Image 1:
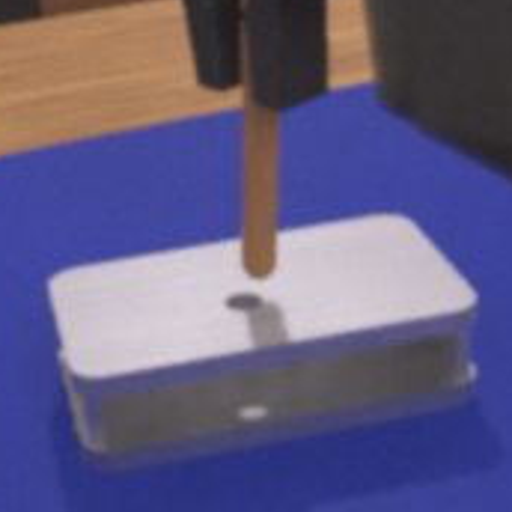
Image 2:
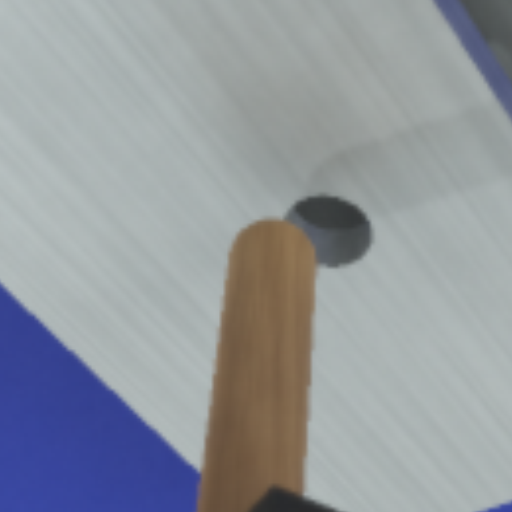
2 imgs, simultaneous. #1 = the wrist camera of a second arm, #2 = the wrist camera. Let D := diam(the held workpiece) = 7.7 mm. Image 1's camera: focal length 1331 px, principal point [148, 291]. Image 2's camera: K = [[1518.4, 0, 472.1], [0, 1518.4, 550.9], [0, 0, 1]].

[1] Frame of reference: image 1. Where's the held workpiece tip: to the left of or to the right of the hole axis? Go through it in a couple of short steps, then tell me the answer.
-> Tip at [258, 277], hole at [243, 301]
Gap along the axis ≈ 4.3 mm
Pushed straight in, it lands at [260, 294]
Its miss has a component of 17.0 px right
Scale that way ≈ 4.5 px/mm
Offset = 17.0 / 4.5 = 3.8 mm
So: Right
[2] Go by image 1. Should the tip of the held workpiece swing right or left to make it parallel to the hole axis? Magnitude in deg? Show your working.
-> Tip at [258, 277]
30 mm back along its center line: [260, 157]
If it were straight, that would be at [249, 151]
The difference has a component of 10.9 px right
At about 4.76 px/mm, that's 10.9 / 4.76 = 2.3 mm
Its rear end leans asin(2.3 / 30) = 4° that way, so its tip points left
So: Right, 4°
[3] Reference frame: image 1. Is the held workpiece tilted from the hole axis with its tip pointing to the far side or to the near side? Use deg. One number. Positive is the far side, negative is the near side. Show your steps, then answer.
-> Tip at [258, 277]
30 mm back along its center line: [260, 157]
If it were straight, that would be at [249, 151]
The difference has a component of 5.7 px to the near side
At about 1.78 px/mm, that's 5.7 / 1.78 = 3.2 mm
Its rear end leans asin(3.2 / 30) = 6° that way, so its tip points to the far side
So: 6
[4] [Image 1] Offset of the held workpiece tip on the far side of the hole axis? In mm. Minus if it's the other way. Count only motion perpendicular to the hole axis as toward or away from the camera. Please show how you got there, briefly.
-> Image 1: tip at [258, 277], hole at [243, 301]
Image 2: tip at [274, 238], hole at [327, 232]
Let g be the gap along the axis, d the offset away from image 1's camera, and s the offset to the right in image 1
s ≈ 3.8 mm
In image 1 it looks 5.2 mm out along the axis: 0.88 g + 0.47 d = 5.2
In image 2 it looks -4.5 mm across the axis (right is positive): -0.87 d - 0.49 s = -4.5
Solving: g = 4.3 mm, d = 3.0 mm
So: 3.0
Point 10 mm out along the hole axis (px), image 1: [240, 261]
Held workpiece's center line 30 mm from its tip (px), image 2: [254, 464]
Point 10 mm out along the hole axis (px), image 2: [316, 305]
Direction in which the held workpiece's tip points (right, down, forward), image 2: [-0.04, -0.71, 0.70]
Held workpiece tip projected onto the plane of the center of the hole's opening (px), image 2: [280, 208]
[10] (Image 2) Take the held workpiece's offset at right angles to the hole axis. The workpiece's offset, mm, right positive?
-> -4.6 mm
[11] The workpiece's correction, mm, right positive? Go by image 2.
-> 4.6 mm
